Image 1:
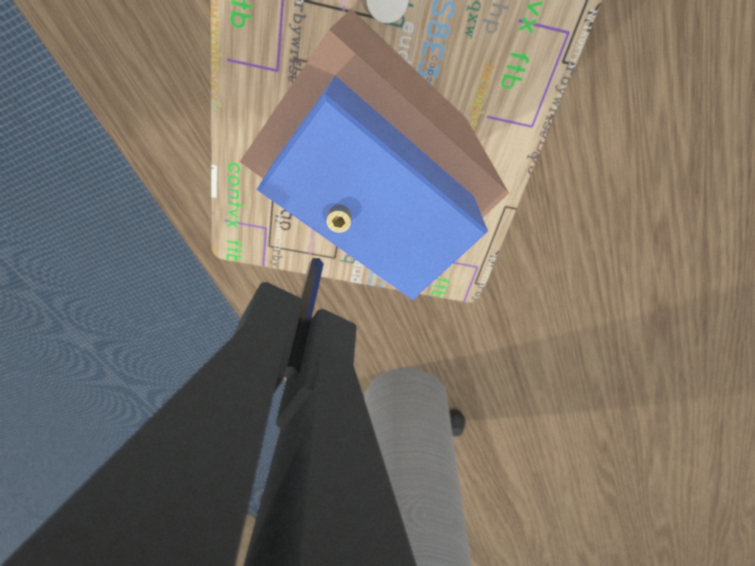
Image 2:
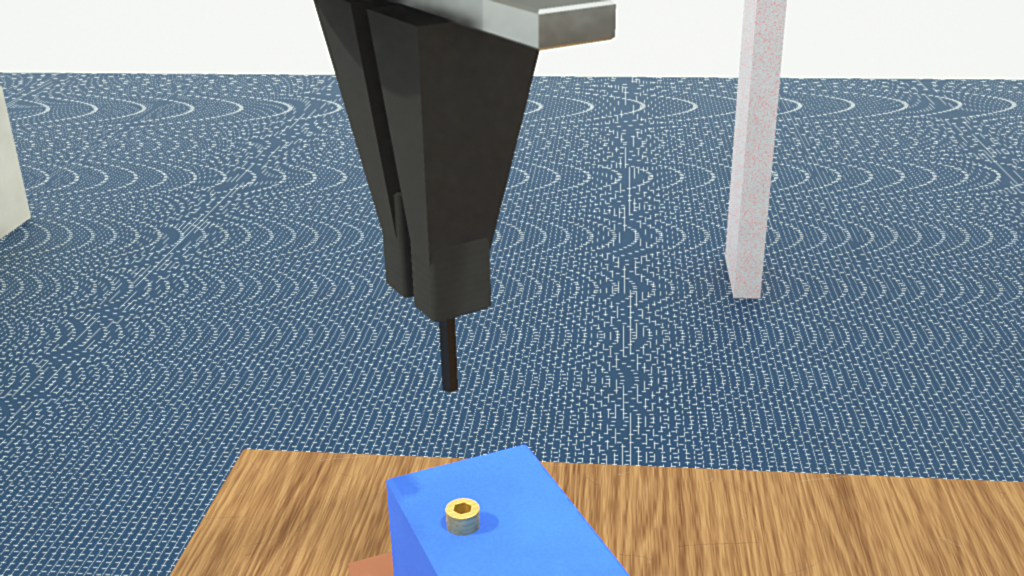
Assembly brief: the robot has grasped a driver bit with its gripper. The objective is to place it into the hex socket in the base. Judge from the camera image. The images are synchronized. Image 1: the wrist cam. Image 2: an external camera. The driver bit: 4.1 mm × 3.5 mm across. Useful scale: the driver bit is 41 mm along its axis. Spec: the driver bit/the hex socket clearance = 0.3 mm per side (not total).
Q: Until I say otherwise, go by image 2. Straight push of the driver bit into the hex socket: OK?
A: Not yet. Roll the driver bit 8° clockwise, as seen from its back end. Move the driver bit 1.5 mm to the right and 3.9 mm nearer to the camera. Then guide it straight in.
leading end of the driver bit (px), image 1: (316,263)
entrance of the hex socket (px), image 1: (338,221)
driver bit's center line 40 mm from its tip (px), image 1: (290,368)
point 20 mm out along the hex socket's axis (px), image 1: (332,252)
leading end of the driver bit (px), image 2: (450,388)
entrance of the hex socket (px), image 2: (462,508)
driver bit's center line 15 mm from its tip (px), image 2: (447,328)
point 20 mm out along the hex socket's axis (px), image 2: (459,435)
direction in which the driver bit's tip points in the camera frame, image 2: [0.02, 0.91, 0.42]
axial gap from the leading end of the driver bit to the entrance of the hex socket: 29.9 mm
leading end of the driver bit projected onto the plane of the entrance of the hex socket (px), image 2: (455,498)
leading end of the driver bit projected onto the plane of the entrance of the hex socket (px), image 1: (328,214)
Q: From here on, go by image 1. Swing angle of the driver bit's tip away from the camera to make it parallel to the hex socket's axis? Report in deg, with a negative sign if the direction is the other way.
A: 0
